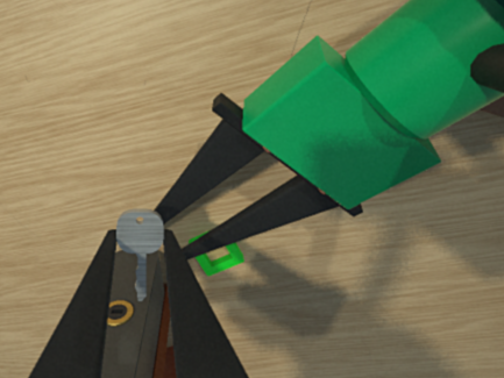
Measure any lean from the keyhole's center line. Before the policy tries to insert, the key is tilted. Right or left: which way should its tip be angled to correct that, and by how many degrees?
Right, 8 degrees

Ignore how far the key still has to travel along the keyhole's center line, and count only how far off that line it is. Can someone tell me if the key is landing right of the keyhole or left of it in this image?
It's landing right of it.

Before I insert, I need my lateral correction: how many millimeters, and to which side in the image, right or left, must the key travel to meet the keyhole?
13.5 mm, left

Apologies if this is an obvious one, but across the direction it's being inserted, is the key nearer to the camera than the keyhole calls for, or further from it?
nearer

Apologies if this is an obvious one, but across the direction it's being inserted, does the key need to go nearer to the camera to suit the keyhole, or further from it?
further
